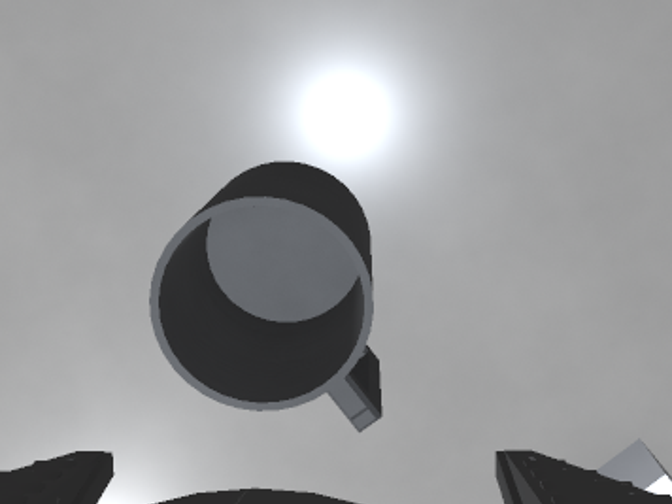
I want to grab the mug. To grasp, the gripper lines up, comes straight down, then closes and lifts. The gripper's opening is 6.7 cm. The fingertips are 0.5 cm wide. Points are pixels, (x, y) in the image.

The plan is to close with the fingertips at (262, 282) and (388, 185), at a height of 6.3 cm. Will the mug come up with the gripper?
Yes
